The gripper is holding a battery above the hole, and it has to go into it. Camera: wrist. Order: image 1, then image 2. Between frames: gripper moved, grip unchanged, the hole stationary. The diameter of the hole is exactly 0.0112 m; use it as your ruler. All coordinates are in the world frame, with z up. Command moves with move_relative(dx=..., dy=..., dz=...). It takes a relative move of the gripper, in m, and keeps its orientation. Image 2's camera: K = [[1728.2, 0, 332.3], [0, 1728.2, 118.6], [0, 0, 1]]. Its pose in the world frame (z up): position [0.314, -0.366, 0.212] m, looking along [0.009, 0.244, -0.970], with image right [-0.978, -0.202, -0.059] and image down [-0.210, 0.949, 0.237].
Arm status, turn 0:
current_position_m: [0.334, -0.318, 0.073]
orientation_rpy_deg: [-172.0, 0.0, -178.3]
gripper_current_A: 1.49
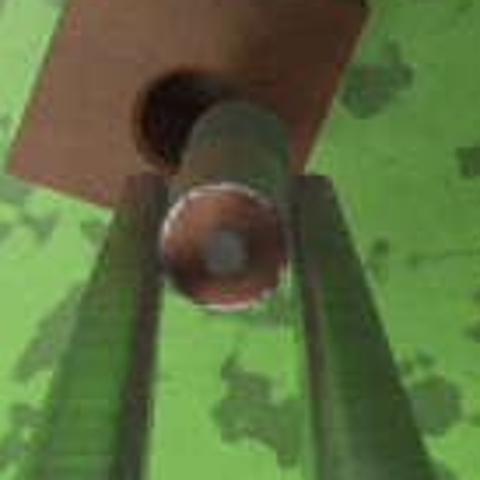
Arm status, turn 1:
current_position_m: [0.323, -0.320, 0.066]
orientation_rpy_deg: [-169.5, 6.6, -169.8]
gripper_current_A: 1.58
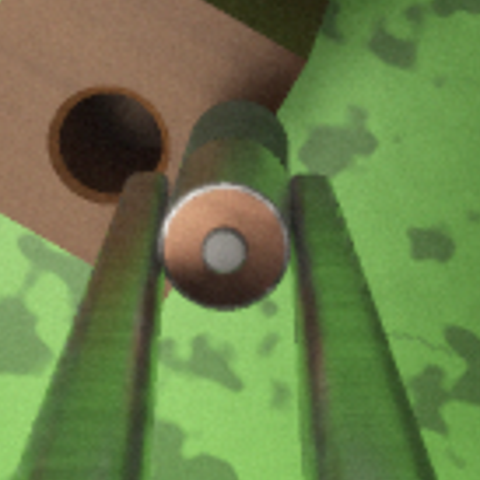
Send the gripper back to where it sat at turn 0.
move_relative(dx=0.011, dy=0.002, dz=0.007)

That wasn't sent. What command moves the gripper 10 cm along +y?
move_relative(dx=0.000, dy=0.100, dz=0.000)
